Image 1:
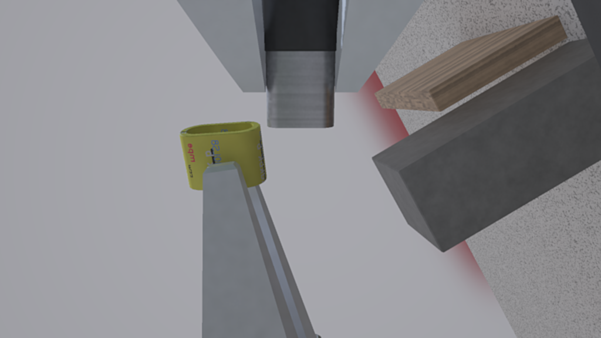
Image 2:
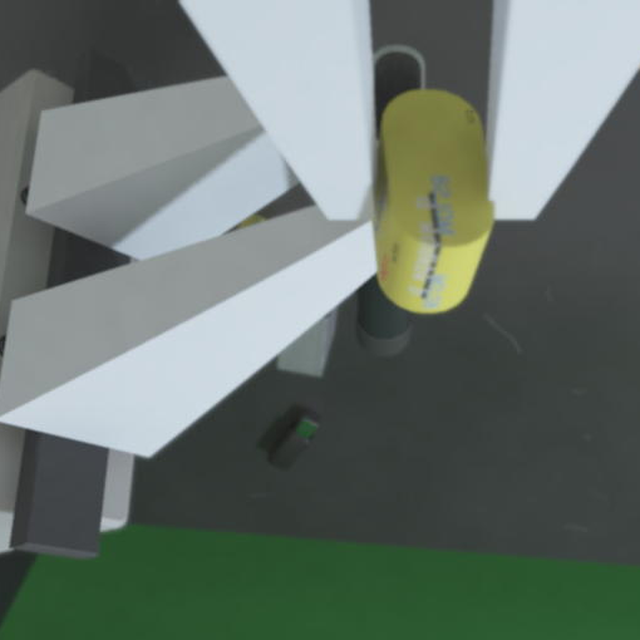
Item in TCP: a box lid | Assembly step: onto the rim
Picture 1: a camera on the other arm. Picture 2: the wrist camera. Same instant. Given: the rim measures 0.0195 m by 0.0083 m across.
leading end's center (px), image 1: (219, 128)
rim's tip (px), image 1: (300, 125)
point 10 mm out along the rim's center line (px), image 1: (300, 158)
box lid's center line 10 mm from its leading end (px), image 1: (224, 159)
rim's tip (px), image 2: (397, 98)
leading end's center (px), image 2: (419, 237)
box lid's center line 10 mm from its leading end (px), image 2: (429, 197)
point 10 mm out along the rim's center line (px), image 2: (400, 57)
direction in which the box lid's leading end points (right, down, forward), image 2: [-0.14, 0.43, 0.89]
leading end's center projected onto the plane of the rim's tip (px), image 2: (418, 242)
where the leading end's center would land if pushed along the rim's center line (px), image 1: (219, 123)

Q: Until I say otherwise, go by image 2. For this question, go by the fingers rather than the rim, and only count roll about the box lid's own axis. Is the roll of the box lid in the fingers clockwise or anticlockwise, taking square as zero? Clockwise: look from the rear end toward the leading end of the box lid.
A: anticlockwise

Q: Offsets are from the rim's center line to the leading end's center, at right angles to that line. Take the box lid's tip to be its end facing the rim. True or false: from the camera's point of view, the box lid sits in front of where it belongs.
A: True

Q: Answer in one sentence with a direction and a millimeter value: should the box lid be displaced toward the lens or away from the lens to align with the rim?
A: It should be displaced 23.8 mm away from the lens.

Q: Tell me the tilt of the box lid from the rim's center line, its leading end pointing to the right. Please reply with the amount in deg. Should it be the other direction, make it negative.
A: -4

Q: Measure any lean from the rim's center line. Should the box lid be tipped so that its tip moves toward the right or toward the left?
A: Its tip should move toward the right.

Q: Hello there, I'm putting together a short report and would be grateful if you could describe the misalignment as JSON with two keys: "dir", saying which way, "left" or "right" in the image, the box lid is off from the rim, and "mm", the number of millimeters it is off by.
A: {"dir": "right", "mm": 5.0}

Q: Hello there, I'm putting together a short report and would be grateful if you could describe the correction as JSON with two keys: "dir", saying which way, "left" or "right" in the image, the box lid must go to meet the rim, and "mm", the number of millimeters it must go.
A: {"dir": "left", "mm": 5.0}

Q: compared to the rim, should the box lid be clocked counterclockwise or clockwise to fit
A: clockwise

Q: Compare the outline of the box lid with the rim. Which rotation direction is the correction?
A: Clockwise

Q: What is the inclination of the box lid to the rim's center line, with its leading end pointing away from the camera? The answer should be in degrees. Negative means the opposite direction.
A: -6

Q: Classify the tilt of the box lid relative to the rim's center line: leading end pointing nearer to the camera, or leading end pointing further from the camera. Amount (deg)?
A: 6 deg nearer

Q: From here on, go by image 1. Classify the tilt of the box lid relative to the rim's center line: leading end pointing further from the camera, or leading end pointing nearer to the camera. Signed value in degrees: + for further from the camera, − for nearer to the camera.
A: -4

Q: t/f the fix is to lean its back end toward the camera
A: true
